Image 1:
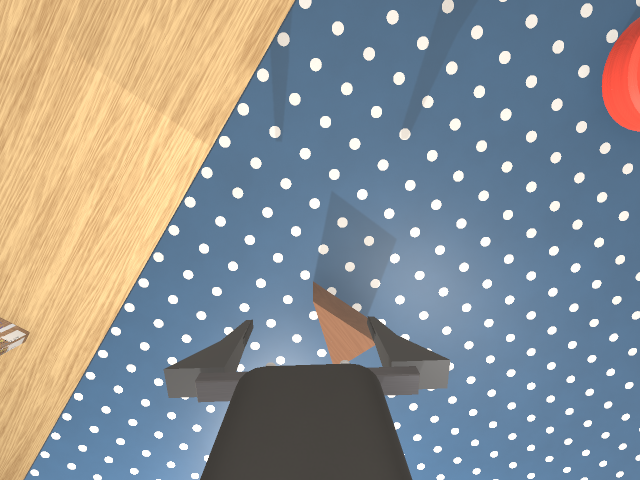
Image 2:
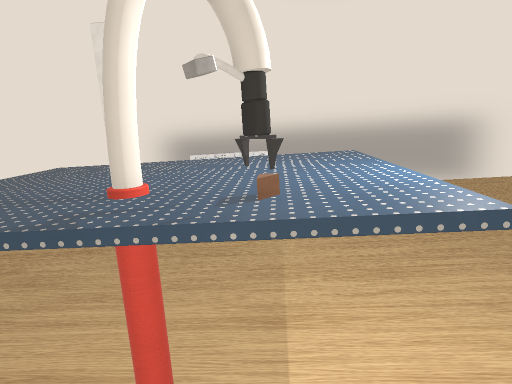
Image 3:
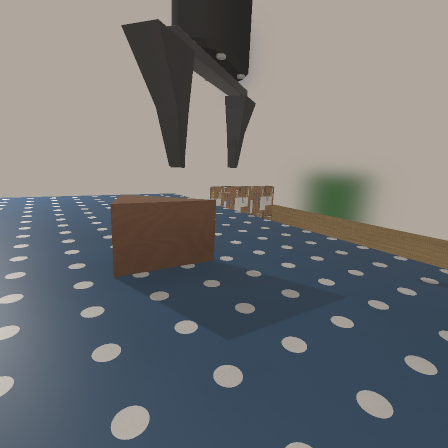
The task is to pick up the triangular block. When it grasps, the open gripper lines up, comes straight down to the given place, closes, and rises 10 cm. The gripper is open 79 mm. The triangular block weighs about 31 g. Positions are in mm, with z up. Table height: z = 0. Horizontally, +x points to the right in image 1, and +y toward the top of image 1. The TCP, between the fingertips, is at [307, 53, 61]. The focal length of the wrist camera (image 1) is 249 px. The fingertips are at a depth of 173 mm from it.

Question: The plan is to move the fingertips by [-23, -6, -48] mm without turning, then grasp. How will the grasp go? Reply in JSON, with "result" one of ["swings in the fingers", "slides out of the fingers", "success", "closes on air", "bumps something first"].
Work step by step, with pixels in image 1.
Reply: Open fingertips: [240, 300] and [330, 298]
Their height above the table: 13 mm
Way in: a finger hits the triangular block at [332, 313].
Answer: {"result": "bumps something first"}

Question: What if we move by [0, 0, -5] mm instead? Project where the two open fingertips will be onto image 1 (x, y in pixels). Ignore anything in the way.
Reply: [254, 320] and [365, 316]

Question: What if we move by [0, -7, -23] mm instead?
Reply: [260, 315] and [360, 312]
